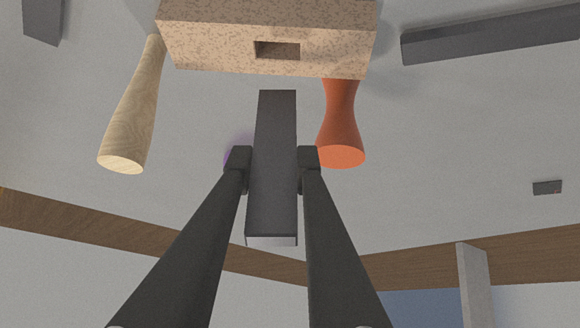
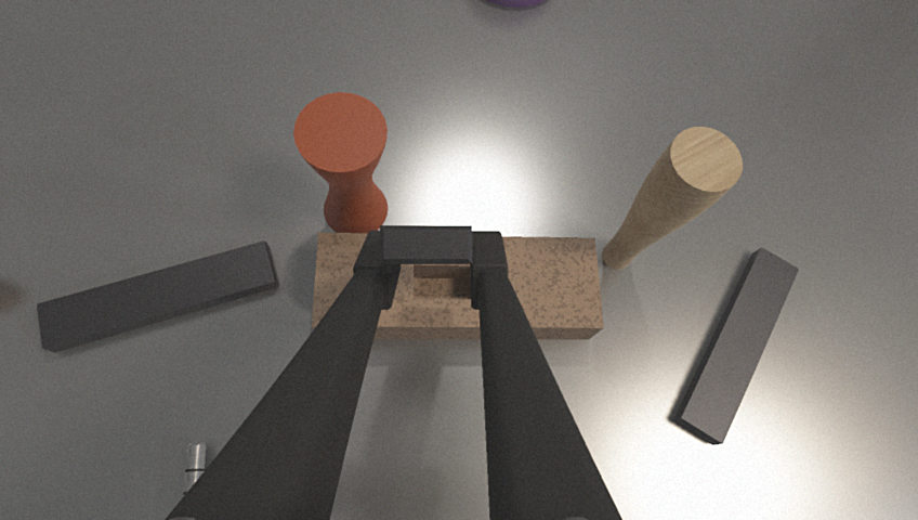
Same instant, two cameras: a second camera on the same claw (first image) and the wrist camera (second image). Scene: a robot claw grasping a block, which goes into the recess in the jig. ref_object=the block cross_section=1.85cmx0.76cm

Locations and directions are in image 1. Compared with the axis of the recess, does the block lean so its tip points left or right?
Left

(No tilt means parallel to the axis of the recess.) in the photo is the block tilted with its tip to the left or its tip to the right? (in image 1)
left

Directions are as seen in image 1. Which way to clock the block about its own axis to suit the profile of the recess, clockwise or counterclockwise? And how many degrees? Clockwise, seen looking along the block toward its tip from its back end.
0°

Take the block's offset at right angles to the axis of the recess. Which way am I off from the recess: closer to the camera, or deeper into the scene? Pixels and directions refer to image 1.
Deeper into the scene.

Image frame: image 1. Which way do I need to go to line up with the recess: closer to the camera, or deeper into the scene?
Closer to the camera.

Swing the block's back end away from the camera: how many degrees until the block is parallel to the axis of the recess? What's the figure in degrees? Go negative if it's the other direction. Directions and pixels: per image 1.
+20

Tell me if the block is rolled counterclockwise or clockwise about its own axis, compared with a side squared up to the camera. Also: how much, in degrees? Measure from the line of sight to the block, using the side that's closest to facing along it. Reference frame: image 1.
4° counterclockwise
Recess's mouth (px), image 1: (277, 51)
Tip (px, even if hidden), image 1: (277, 94)
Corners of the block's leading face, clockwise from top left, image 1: (261, 89), (294, 89), (294, 99), (261, 99)
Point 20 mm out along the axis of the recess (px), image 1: (273, 81)
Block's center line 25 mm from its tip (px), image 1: (276, 125)
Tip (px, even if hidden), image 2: (441, 253)
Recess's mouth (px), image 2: (445, 281)
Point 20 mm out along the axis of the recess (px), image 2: (448, 263)
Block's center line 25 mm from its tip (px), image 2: (438, 251)
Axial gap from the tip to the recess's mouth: 27 mm
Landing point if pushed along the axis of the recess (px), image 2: (437, 278)
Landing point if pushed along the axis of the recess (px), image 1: (282, 53)

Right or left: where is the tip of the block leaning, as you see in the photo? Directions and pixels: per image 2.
right

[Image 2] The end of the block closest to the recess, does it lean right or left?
It leans right.
